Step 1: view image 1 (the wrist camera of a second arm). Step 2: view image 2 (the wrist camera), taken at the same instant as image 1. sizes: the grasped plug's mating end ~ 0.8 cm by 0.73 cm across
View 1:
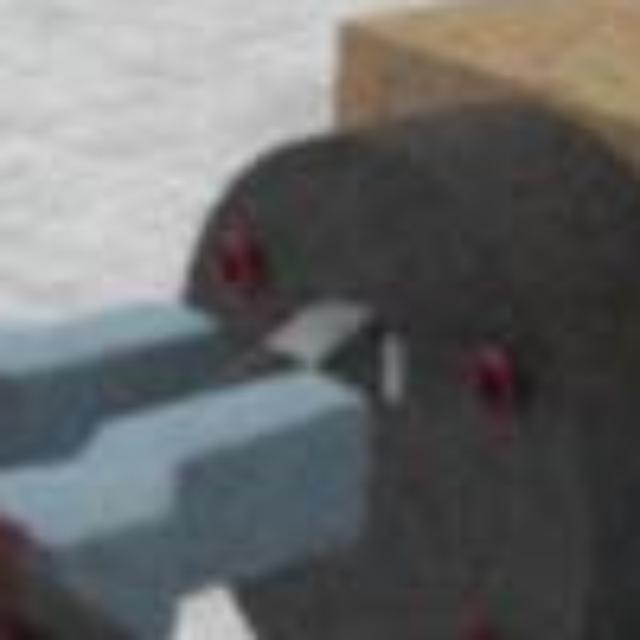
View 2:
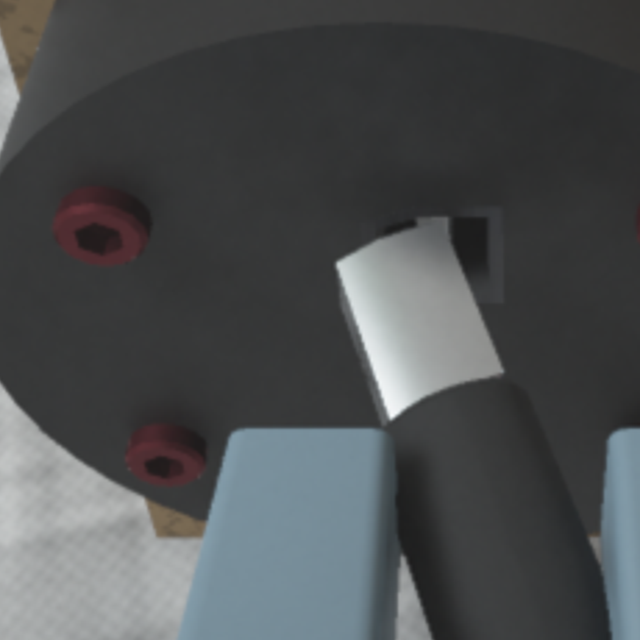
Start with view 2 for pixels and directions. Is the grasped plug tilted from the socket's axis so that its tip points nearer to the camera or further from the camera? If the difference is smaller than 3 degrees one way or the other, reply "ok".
nearer
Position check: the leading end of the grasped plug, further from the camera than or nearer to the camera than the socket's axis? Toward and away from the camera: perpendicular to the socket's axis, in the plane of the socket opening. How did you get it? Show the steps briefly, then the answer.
View 2: tip at [389, 265], socket at [433, 256]
View 1: tip at [343, 341], socket at [385, 370]
Let g be the gap along the axis, d the offset away from view 2's camera, and s the offset to the right in view 2
s ≈ -3.0 mm
In view 2 it looks 0.7 mm out along the axis: 0.78 g + 0.63 d + 0.01 s = 0.7
In view 1 it looks -3.8 mm across the axis (down is positive): 0.85 d + 0.53 s = -3.8
Solving: g = 3.0 mm, d = -2.6 mm
Answer: nearer
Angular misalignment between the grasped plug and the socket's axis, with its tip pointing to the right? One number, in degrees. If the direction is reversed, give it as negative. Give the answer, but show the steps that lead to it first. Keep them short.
Tip at [389, 265]
20 mm back along its center line: [494, 543]
If it were straight, that would be at [368, 544]
The difference has a component of 126.8 px to the right
At about 17.17 px/mm, that's 126.8 / 17.17 = 7.4 mm
Its tail end leans asin(7.4 / 20) = 22° that way, so its tip points to the left
Answer: -22
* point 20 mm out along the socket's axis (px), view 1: [219, 414]
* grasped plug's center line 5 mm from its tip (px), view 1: [317, 363]
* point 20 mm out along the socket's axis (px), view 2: [421, 520]
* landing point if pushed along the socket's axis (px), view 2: [391, 230]
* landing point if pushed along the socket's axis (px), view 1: [368, 334]
